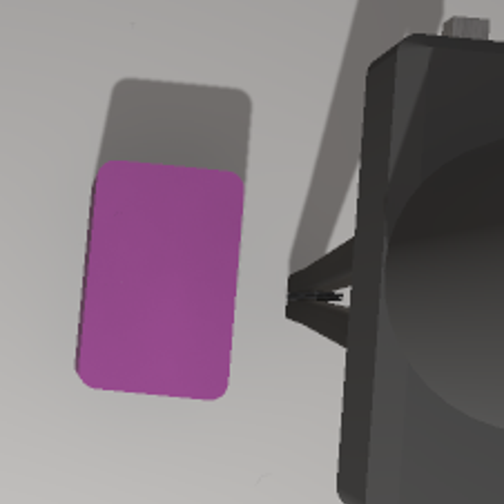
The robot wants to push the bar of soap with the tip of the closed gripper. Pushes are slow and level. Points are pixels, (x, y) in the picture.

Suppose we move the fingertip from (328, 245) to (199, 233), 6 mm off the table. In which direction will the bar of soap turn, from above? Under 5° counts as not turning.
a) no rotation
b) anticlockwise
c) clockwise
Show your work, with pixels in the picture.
In the picture, it goes mostly left.
The center of mass is at (156, 280).
The push's line passes above the center of mass.
Pushing left, above the center of mass, turns it counterclockwise.
Answer: b
